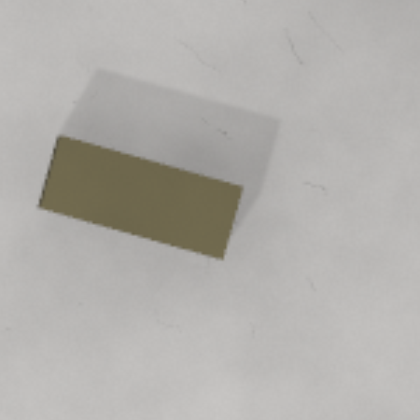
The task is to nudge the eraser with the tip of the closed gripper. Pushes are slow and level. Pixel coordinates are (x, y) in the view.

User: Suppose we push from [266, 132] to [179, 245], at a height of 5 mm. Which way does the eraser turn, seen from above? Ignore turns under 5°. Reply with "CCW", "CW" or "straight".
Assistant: CW
